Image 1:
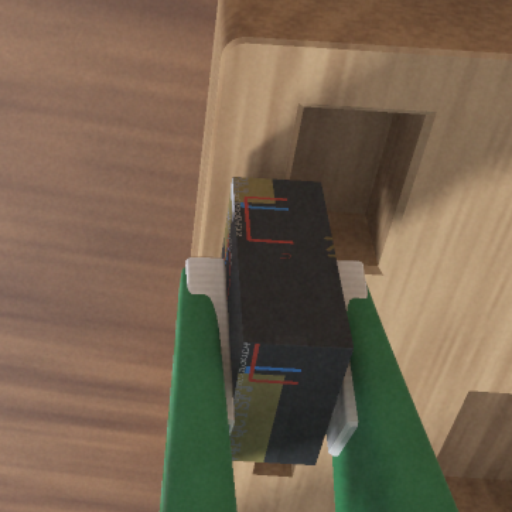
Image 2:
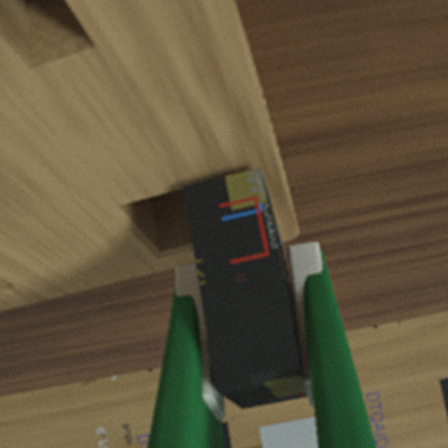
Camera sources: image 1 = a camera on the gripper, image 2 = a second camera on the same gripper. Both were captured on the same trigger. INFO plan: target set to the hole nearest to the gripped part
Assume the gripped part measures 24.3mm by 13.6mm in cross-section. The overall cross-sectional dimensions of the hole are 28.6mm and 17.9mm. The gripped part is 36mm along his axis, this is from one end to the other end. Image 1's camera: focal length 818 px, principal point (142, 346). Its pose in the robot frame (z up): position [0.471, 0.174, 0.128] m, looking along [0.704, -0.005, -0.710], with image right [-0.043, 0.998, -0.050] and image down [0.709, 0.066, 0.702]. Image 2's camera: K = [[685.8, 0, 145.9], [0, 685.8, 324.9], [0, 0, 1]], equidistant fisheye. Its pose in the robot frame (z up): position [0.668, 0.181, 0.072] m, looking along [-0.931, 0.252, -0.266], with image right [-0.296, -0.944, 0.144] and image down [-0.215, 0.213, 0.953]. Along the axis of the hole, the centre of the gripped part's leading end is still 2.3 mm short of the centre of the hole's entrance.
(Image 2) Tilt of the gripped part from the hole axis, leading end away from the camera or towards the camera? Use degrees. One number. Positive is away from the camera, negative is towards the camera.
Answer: 1
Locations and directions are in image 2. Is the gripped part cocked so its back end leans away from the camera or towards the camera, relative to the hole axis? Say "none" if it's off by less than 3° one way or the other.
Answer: none
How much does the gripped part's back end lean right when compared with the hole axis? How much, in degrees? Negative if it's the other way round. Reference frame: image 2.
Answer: -1
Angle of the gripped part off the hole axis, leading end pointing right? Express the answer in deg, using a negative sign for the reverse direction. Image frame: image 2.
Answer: 1
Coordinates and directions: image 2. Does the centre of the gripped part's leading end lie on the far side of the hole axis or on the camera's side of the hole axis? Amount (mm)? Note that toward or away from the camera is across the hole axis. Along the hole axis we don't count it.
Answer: Camera's side, 9.6 mm
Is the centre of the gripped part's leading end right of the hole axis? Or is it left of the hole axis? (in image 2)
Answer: Right
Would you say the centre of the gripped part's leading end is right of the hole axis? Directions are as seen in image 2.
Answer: Yes
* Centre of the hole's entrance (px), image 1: (344, 196)
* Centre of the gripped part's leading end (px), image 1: (264, 241)
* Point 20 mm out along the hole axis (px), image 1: (362, 277)
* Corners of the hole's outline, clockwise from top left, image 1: (304, 110), (427, 118), (379, 270), (274, 263)
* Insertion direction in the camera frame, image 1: [0.05, -0.70, 0.71]
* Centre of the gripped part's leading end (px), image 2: (234, 204)
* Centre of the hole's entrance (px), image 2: (183, 223)
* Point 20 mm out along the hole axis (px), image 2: (199, 319)
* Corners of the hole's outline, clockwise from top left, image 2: (117, 208), (211, 183), (238, 237), (160, 256)
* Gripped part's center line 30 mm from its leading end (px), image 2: (263, 362)
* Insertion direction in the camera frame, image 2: [-0.14, -0.95, 0.27]
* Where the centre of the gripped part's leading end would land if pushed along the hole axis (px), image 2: (231, 193)
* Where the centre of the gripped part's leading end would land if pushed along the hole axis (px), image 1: (264, 232)
